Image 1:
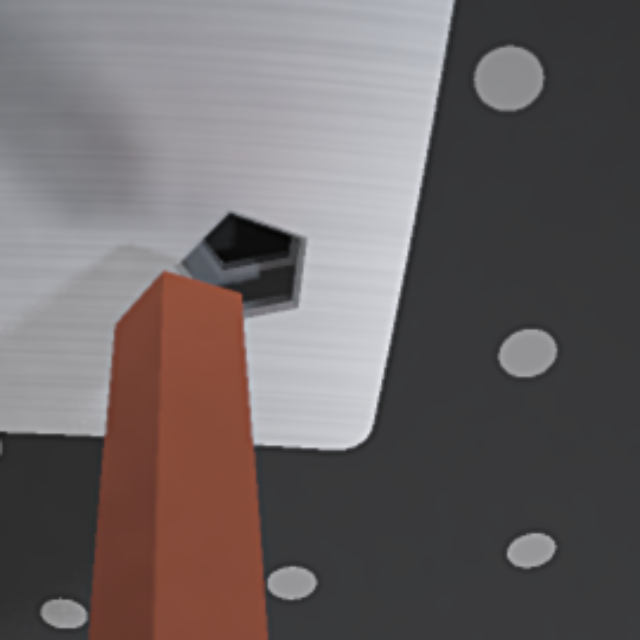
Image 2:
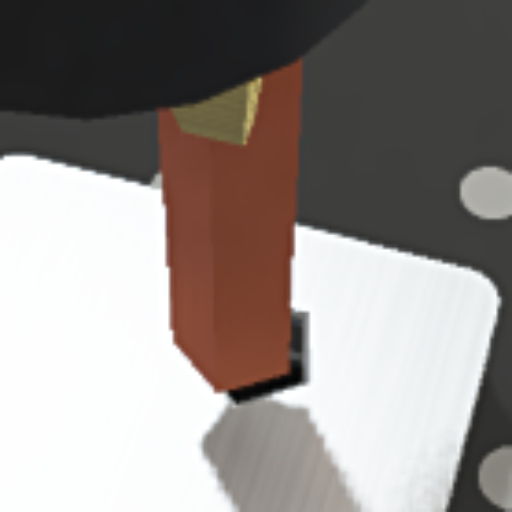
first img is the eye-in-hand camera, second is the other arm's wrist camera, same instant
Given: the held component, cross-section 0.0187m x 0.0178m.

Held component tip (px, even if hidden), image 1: [183, 321]
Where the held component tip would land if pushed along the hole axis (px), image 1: [188, 264]
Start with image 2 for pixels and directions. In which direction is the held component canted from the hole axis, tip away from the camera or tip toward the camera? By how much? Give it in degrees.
2° toward
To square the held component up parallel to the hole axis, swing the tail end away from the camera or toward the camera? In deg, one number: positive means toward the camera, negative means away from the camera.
2
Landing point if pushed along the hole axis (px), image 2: [236, 394]
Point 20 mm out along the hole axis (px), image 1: [245, 341]
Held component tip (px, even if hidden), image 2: [235, 344]
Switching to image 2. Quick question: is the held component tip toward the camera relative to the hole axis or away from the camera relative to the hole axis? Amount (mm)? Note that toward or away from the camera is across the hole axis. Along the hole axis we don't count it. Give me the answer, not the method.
8.4 mm toward
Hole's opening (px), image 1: [244, 269]
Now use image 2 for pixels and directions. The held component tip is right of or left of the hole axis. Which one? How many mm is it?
3.0 mm left
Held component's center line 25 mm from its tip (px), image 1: [183, 432]
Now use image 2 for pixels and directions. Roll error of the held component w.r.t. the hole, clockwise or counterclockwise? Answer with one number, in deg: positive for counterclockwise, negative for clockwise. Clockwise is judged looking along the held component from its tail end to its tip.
0
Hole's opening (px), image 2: [254, 348]
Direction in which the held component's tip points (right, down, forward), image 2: [-0.01, 0.58, 0.81]
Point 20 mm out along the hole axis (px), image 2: [253, 283]
